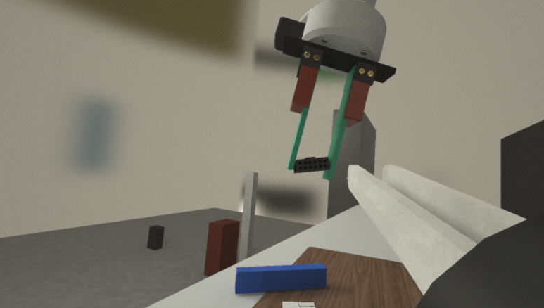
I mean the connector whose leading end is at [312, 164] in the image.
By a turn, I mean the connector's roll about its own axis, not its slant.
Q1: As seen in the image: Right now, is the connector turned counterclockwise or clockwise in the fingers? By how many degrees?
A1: 20 degrees counterclockwise
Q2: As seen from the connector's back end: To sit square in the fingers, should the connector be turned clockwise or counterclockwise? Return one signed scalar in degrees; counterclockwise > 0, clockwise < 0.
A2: 20
